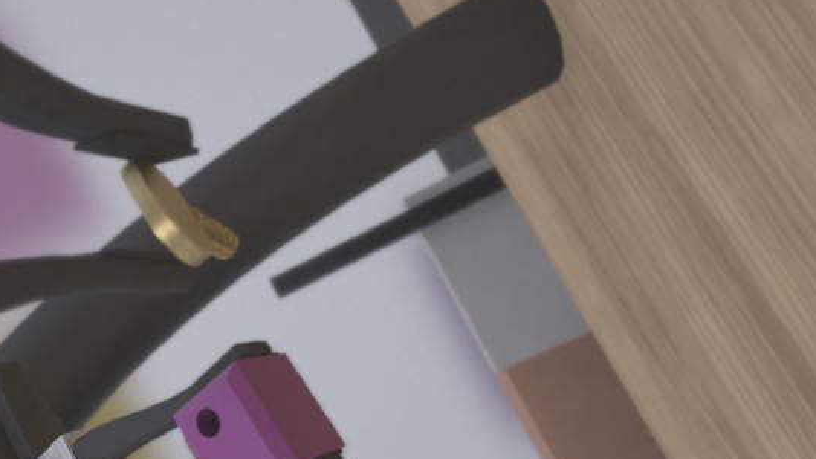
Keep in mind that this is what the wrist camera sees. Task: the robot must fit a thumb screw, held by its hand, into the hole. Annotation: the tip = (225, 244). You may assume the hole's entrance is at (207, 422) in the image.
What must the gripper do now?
Tilt the thumb screw's back end 12° down in the image and 12° away from the camera, pivoting on its tip. Shift the thumb screw 31 mm down in the image and 15 mm away from the camera. Then push it straight in.
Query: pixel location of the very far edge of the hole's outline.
(196, 423)
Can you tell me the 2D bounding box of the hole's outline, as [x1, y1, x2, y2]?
[196, 407, 220, 437]
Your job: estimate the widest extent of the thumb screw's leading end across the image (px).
29 px
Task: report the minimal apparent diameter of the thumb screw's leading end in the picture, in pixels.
24 px
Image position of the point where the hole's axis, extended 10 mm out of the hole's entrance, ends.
(173, 431)
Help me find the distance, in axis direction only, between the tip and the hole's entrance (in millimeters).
9 mm
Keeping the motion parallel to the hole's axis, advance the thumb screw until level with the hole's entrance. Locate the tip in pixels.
(256, 246)
